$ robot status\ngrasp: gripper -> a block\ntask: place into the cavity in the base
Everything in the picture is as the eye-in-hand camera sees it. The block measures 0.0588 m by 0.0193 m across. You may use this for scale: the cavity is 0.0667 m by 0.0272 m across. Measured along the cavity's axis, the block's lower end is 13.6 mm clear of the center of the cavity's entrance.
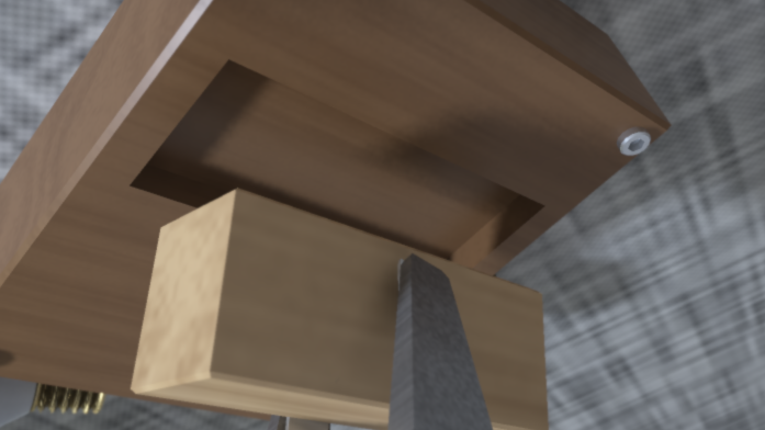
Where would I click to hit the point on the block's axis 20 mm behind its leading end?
(360, 397)
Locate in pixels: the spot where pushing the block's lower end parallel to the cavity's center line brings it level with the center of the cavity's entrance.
(351, 194)
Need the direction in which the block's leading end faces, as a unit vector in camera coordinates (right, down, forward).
[0.04, -0.89, 0.46]
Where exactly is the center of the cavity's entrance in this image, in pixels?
(358, 196)
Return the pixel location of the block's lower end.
(368, 260)
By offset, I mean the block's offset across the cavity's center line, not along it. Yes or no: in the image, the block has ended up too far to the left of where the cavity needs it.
Yes
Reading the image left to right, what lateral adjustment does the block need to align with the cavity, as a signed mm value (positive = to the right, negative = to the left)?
+1.0 mm
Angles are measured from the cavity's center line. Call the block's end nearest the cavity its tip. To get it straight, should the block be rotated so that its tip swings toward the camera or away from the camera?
Away from the camera
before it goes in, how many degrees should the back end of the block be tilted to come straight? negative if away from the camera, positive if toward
+17°
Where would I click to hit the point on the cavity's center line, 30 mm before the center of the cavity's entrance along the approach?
(400, 356)
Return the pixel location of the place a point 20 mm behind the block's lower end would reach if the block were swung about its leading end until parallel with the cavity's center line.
(398, 378)
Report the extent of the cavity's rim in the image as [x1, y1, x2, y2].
[129, 59, 545, 290]
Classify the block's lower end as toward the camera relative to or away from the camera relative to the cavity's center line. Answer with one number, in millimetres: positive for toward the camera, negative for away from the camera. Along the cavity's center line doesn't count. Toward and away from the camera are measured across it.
1.1
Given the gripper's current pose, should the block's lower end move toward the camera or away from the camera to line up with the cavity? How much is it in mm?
Away, 1.1 mm
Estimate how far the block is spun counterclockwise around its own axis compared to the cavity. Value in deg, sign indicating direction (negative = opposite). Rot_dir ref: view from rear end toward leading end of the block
0
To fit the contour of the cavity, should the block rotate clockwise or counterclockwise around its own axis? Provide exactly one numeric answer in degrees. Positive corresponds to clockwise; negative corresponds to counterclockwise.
0
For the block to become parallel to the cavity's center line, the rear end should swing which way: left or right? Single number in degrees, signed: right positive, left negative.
17
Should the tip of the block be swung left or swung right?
It should be swung left.
